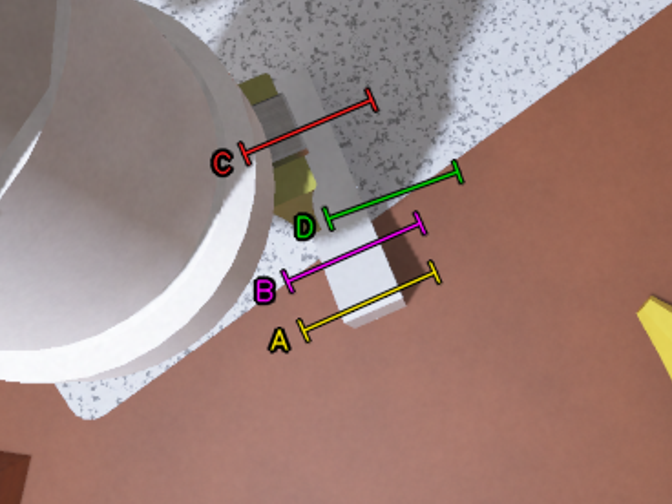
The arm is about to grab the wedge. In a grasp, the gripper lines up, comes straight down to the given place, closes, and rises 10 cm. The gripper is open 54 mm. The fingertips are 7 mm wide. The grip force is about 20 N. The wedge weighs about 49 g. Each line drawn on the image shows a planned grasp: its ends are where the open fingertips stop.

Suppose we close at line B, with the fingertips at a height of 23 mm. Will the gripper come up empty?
No.
